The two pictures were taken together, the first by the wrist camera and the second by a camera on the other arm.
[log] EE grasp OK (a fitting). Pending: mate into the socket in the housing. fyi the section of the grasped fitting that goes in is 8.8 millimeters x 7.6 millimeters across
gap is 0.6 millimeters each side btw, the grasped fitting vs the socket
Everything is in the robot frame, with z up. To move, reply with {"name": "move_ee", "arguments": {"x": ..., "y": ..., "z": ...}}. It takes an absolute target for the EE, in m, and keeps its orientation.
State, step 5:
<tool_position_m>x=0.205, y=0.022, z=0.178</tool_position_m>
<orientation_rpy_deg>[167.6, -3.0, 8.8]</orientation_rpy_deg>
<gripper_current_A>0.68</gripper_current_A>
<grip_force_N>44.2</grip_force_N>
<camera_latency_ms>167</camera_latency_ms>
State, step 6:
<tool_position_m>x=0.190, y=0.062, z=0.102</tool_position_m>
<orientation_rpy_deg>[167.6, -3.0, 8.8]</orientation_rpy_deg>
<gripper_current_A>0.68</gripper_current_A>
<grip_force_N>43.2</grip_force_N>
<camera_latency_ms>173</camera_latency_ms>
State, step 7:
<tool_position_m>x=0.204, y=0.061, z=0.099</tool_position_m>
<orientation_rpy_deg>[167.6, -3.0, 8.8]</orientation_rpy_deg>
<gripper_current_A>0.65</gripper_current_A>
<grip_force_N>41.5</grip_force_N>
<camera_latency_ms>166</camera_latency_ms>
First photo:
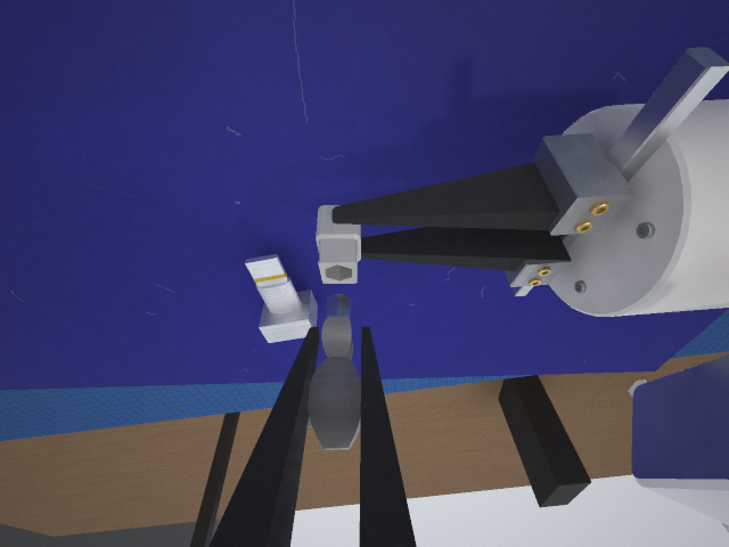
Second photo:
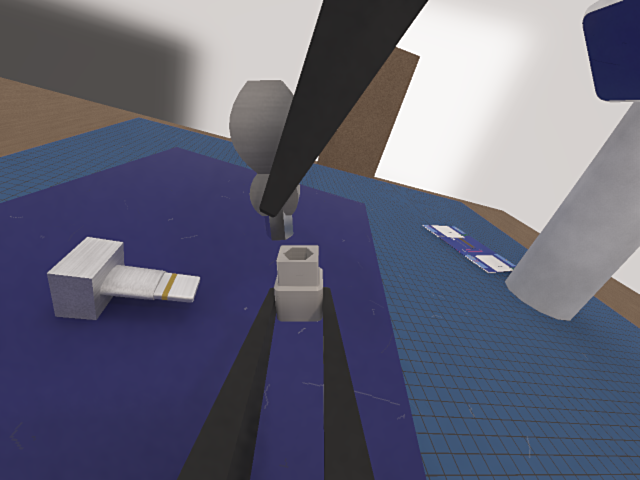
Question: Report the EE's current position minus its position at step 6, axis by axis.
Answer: x=0.014, y=-0.001, z=-0.003
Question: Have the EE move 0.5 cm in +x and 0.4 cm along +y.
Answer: {"name": "move_ee", "arguments": {"x": 0.209, "y": 0.065, "z": 0.099}}
